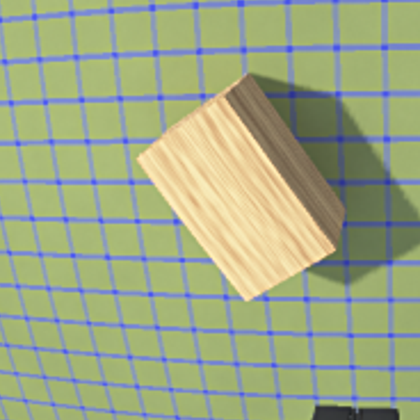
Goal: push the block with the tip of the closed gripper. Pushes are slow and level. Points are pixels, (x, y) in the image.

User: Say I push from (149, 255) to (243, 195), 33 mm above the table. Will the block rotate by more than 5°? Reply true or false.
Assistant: false
